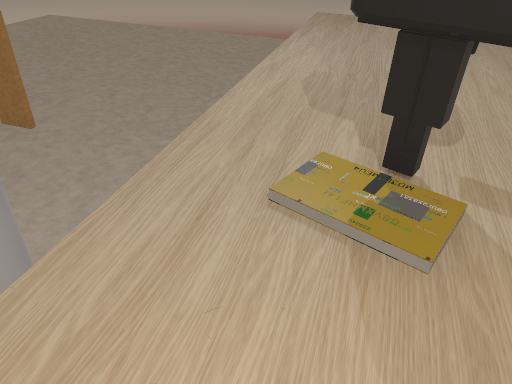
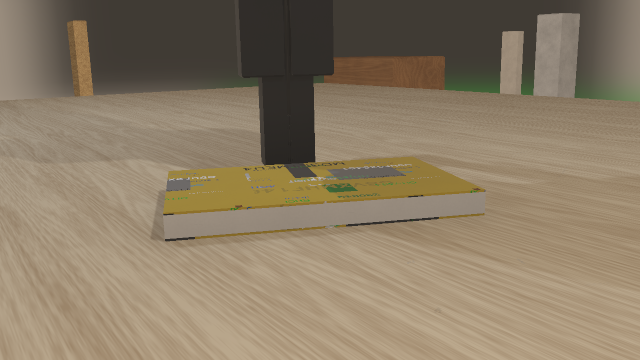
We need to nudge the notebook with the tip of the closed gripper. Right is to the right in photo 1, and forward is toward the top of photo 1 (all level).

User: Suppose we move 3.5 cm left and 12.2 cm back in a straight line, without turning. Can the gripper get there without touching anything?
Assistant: No
